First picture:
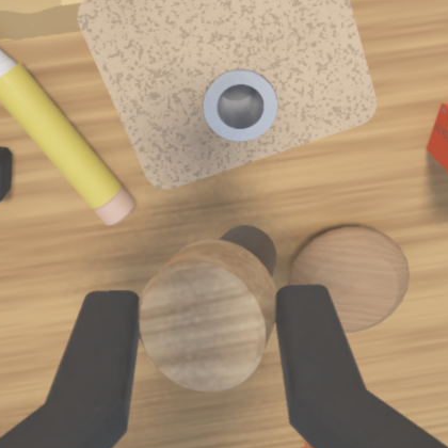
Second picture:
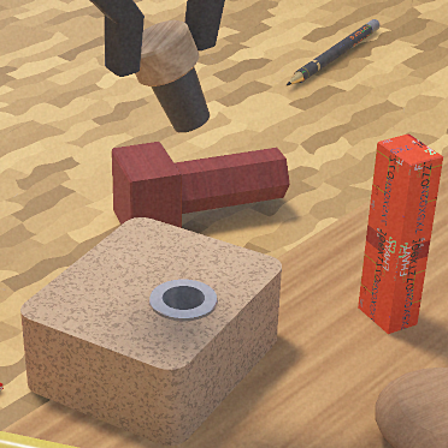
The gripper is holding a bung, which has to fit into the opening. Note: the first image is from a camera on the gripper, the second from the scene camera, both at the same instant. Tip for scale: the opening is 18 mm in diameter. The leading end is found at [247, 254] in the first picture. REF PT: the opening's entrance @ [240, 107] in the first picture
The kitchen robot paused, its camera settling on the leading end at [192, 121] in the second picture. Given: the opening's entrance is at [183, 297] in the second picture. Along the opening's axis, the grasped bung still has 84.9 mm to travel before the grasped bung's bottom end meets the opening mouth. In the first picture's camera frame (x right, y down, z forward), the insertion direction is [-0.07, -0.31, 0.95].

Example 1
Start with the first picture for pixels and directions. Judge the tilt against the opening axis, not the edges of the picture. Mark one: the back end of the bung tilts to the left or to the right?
left

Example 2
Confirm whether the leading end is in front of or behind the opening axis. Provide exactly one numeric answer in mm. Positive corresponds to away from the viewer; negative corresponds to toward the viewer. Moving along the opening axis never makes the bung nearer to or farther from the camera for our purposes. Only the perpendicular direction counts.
+7.5

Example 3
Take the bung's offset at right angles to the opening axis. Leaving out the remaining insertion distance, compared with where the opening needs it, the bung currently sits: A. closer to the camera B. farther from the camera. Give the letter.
B

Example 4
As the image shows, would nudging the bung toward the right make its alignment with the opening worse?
No

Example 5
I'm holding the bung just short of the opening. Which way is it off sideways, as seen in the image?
Left.

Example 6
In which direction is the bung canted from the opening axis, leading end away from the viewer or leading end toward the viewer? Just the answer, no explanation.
Away

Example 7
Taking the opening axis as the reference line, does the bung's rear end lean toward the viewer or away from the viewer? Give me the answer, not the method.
Toward
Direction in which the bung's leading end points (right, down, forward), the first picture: [0.24, -0.09, 0.97]
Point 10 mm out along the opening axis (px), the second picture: [183, 277]
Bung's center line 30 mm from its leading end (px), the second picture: [161, 51]
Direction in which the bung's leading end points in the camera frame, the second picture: [0.39, 0.72, 0.58]
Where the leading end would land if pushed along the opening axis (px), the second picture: [189, 309]
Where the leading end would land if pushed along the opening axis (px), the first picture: [231, 127]

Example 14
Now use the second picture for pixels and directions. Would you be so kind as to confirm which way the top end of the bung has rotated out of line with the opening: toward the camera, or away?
Toward

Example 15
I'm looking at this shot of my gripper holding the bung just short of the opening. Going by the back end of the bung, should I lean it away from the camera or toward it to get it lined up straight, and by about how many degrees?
Away from the camera, 3°
